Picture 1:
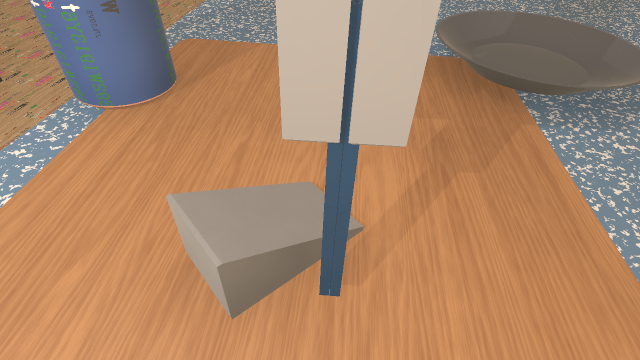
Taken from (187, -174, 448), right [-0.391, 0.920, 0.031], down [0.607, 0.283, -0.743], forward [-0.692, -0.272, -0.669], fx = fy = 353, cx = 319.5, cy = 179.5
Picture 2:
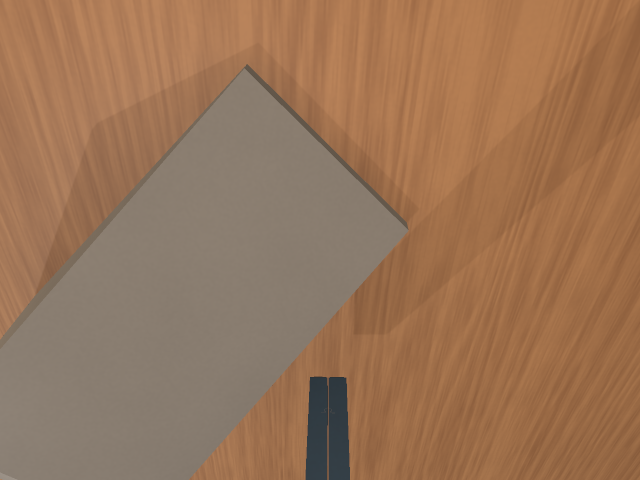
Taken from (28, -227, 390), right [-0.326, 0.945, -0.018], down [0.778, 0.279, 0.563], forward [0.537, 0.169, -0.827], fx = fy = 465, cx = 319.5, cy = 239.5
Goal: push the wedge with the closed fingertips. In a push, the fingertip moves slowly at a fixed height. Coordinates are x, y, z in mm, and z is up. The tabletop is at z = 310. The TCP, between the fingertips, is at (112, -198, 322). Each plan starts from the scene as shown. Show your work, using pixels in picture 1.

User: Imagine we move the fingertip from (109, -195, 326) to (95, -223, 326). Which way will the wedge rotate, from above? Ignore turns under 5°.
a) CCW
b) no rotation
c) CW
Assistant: Center of mass: (257, 234)
Path: (338, 272) to (292, 226)
Looking along the push, its line passes 13 mm right of the center of mass.
Pushing on the right turns it counterclockwise.
Answer: a

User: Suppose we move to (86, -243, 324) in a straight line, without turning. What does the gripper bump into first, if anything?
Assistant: Path of the gripper's tip: (329, 281) to (263, 203)
Height above the table: 12 mm to 14 mm
After 10 mm, a finger hits the wedge at (307, 240).
Answer: The wedge

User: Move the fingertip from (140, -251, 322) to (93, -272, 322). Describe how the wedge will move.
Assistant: Center of mass: (257, 234)
Path: (178, 289) to (206, 196)
Looking along the push, its line passes 28 mm left of the center of mass.
Pushing on the left turns it clockwise.
Answer: It slides, and turns clockwise by about 30° (seen from above).

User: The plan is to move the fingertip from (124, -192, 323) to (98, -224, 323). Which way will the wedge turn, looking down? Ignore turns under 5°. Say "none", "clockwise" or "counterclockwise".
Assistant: Center of mass: (257, 234)
Path: (331, 312) to (288, 234)
Looking along the push, its line passes 13 mm right of the center of mass.
Pushing on the right turns it counterclockwise.
Answer: counterclockwise

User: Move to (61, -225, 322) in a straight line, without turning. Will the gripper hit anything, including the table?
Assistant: Path of the gripper's tip: (329, 281) to (317, 184)
Height above the table: 12 mm to 12 mm
After 12 mm, a finger hits the wedge at (319, 237).
Answer: Yes

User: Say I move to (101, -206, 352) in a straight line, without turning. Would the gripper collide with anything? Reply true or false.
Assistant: Path of the gripper's tip: (329, 281) to (324, 204)
Height above the table: 12 mm to 42 mm
Nothing is in the way.
Answer: false

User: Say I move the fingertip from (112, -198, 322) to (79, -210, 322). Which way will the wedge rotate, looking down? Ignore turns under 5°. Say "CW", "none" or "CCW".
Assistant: Center of mass: (257, 234)
Path: (329, 281) to (332, 217)
Looking along the push, its line passes 34 mm right of the center of mass.
Pushing on the right turns it counterclockwise.
Answer: CCW
